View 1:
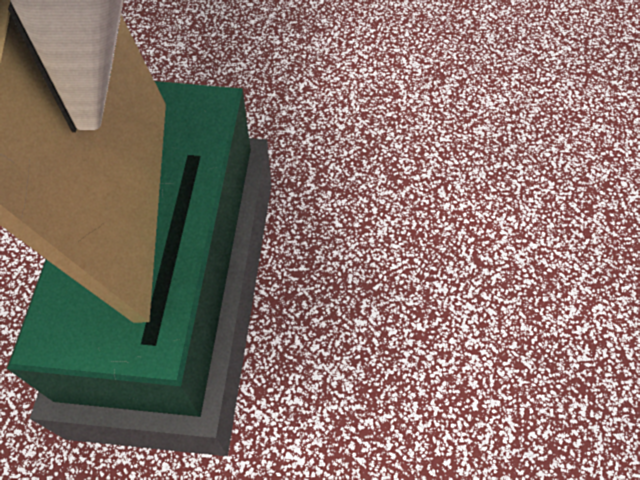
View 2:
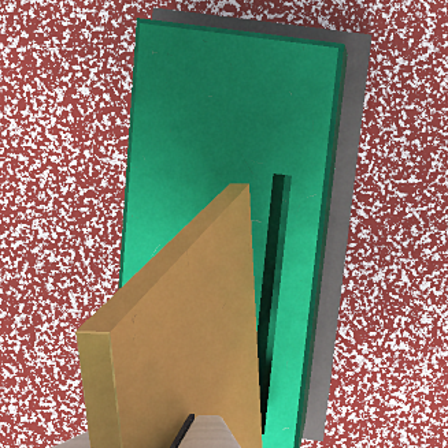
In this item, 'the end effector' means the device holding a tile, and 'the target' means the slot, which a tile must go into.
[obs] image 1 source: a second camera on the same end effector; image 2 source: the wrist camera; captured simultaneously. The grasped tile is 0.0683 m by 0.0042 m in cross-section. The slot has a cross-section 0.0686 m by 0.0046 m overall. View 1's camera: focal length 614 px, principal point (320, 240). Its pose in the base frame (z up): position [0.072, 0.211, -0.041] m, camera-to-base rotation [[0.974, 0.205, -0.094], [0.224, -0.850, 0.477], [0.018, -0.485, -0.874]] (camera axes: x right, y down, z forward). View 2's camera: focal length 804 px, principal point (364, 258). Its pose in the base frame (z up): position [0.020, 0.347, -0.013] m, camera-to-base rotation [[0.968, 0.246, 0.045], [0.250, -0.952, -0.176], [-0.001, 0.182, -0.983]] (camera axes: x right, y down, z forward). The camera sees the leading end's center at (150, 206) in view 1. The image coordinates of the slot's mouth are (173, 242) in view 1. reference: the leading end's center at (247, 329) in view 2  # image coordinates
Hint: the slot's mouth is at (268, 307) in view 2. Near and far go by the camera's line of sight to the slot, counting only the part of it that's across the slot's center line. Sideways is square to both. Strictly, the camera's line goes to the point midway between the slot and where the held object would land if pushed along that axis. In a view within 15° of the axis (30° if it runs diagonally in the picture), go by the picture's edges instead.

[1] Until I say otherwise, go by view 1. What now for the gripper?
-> Tilt the tile's rear end 7° right and 5° away from the camera, pivoting on its leading end. Twist it 7° clockwise, as seen from its rear end. Shift the tile 2.1 mm right and 1.2 mm towards the camera. Then guide it straight in.
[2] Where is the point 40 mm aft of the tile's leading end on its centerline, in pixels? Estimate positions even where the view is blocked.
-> (97, 132)
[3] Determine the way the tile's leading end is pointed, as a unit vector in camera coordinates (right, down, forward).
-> [0.05, 0.37, 0.93]
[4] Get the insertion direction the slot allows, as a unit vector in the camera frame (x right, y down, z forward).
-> [-0.02, 0.49, 0.87]
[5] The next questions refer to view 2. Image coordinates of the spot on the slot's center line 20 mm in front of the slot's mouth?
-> (258, 328)
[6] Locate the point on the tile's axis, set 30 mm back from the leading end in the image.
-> (215, 389)
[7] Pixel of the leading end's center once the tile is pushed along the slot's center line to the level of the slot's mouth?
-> (259, 306)
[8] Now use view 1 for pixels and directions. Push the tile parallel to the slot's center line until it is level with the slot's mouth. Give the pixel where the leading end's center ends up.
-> (165, 241)
